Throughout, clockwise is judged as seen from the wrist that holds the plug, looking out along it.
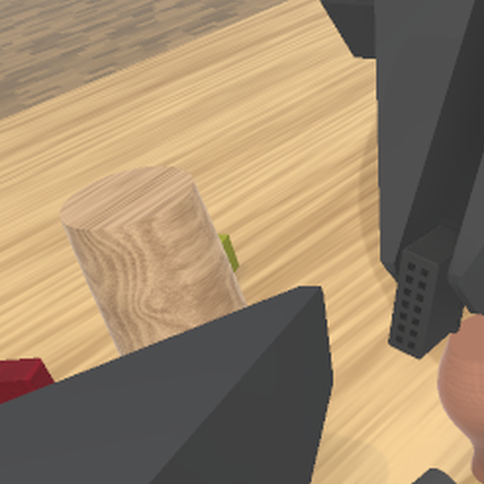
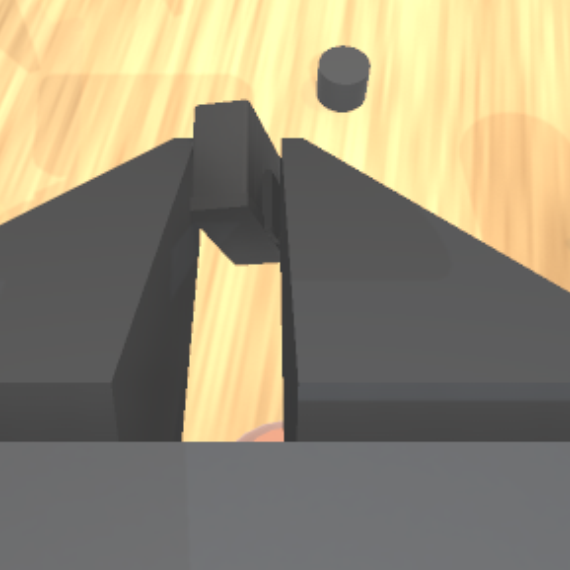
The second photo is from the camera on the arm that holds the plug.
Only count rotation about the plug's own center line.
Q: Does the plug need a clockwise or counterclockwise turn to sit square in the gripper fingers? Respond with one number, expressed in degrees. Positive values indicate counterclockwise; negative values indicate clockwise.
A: -14
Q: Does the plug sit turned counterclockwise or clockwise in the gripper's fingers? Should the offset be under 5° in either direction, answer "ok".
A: Counterclockwise
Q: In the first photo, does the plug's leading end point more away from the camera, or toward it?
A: Toward
